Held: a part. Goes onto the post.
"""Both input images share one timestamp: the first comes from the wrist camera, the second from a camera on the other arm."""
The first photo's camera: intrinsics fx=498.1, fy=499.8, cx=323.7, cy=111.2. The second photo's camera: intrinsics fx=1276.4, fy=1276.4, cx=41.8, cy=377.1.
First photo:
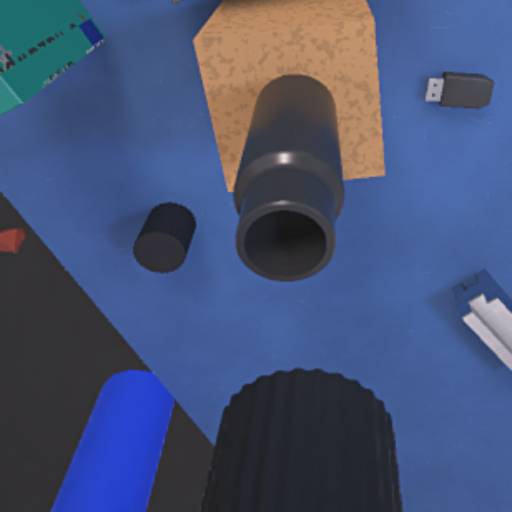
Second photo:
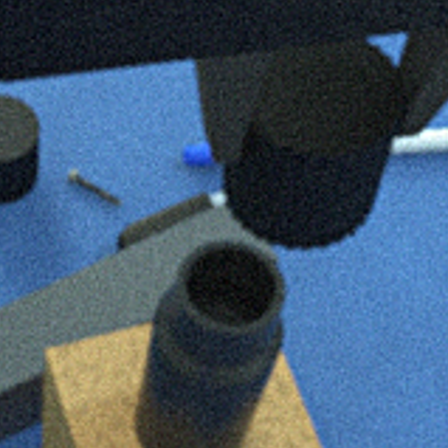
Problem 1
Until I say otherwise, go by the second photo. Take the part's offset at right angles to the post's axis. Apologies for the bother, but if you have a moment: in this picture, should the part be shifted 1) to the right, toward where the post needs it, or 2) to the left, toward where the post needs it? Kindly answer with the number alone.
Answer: 2

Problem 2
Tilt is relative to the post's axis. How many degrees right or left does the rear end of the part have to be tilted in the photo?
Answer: 4° right.

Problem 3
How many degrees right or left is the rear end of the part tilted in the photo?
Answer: 4° left.

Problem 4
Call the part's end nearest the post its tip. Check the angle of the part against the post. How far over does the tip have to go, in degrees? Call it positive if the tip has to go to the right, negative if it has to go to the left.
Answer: -4°

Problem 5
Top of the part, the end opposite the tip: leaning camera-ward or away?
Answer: Away

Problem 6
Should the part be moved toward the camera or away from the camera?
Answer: away from the camera

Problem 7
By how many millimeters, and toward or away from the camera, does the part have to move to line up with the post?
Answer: 1 mm away from the camera.

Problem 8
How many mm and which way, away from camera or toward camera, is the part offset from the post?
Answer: 1 mm toward the camera.
